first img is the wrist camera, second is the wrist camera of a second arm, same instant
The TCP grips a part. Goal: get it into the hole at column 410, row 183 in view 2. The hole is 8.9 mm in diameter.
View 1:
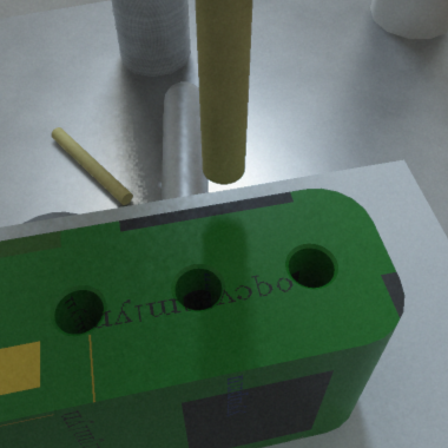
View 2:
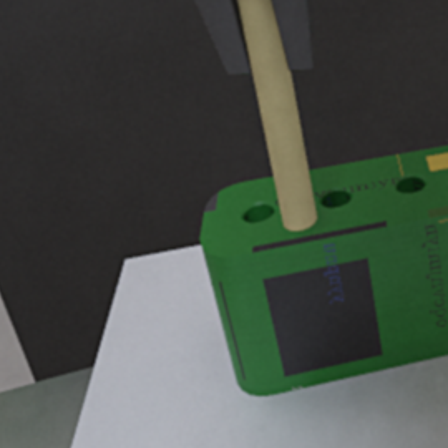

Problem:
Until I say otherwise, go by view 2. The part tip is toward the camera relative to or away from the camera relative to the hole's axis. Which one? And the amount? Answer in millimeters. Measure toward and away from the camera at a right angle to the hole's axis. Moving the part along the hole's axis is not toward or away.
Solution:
toward, 20.2 mm
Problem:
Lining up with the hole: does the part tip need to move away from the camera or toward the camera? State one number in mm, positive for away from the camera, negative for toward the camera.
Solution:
20.2
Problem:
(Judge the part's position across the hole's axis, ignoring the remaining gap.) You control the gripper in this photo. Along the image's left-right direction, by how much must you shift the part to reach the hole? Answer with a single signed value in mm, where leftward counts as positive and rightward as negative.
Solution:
-31.5 mm
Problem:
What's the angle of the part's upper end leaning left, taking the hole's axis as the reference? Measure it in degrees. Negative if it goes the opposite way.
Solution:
0
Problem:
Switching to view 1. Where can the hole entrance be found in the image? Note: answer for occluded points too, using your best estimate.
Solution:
x=78, y=309
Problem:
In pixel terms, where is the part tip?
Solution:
x=224, y=168
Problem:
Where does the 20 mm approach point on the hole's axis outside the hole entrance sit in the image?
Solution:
x=53, y=250
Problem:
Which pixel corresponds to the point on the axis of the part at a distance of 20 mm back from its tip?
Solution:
x=224, y=92
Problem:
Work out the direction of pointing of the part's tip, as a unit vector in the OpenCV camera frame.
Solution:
[0.00, 0.64, 0.77]
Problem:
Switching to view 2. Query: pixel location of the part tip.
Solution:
x=300, y=220
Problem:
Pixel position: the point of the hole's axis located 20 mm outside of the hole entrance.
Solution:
x=403, y=125
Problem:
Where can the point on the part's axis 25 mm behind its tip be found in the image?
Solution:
x=284, y=138
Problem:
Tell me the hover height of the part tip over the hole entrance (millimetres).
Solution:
8.8 mm
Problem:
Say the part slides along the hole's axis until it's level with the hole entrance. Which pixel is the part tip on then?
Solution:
x=305, y=247
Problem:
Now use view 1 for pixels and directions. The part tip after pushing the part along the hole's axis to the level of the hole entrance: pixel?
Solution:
x=224, y=195
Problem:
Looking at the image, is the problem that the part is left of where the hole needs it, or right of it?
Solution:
It's right of it.
